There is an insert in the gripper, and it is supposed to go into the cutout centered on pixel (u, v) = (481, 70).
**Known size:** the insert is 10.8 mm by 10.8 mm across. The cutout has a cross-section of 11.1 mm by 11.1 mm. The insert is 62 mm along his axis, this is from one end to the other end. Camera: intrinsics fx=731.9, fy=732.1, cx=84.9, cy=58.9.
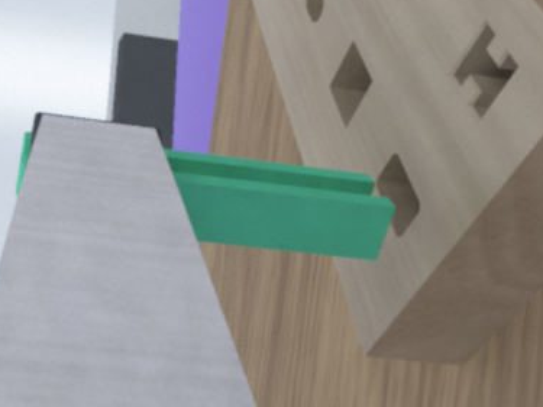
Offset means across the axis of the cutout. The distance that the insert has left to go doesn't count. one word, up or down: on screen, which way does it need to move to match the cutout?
up
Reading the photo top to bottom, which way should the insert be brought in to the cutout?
Toward the top
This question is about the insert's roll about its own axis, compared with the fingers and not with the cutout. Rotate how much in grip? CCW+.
-18°
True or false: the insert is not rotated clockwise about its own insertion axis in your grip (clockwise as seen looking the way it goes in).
True
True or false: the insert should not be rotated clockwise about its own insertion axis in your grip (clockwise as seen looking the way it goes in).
False
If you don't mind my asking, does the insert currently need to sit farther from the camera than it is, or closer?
closer
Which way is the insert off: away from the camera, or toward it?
away
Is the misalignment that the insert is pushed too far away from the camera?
Yes
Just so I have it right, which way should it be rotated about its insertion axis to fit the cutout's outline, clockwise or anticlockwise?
Clockwise
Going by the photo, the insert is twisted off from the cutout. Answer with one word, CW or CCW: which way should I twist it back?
CW
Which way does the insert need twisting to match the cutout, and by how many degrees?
Clockwise, 18°
